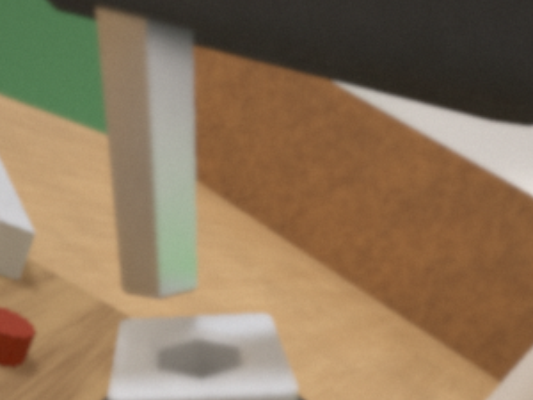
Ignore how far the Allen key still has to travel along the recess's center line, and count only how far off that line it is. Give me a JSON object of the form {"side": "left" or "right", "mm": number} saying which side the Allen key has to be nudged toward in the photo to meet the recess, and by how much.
{"side": "right", "mm": 3.4}
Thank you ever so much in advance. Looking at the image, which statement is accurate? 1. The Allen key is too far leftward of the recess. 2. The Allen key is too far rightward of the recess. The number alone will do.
1
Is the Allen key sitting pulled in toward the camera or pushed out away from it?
Pushed out away from the camera, 10.1 mm.
